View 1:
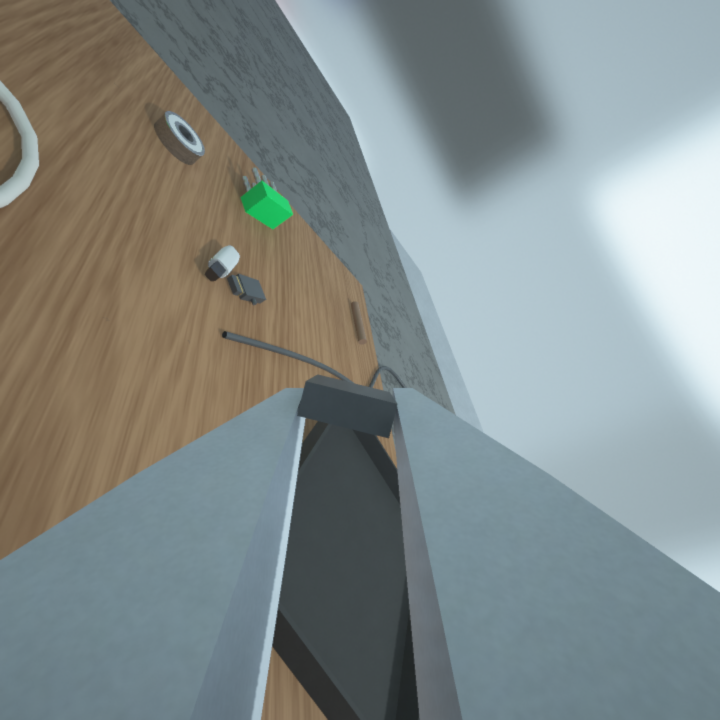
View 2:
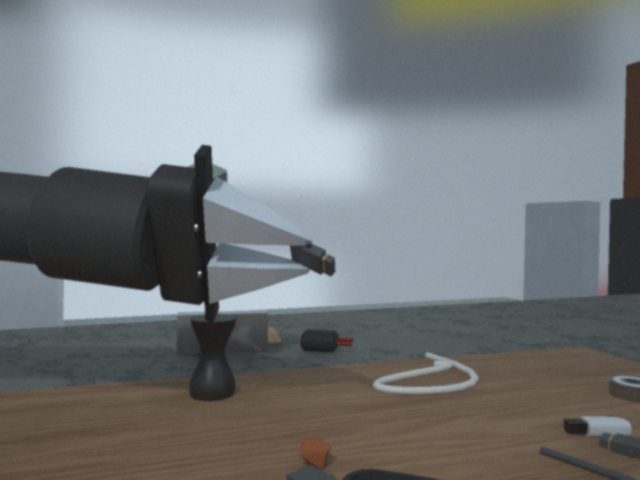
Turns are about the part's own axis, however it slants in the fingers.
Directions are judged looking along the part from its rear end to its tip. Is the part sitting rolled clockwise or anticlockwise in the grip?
Clockwise

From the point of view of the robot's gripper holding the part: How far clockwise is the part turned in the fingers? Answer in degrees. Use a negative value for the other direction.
14

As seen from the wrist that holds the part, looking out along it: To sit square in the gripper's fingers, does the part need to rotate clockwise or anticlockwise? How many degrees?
14 degrees anticlockwise

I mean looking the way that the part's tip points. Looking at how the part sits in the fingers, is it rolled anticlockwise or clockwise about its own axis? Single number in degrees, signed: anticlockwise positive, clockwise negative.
-14
